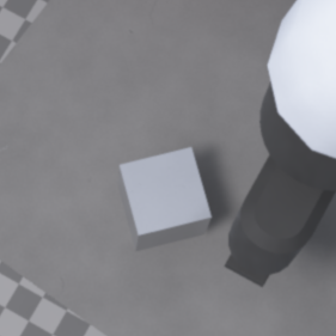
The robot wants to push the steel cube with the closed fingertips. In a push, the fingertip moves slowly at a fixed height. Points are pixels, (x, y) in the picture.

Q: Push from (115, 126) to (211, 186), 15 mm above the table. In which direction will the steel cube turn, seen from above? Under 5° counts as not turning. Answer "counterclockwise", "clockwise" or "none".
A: clockwise
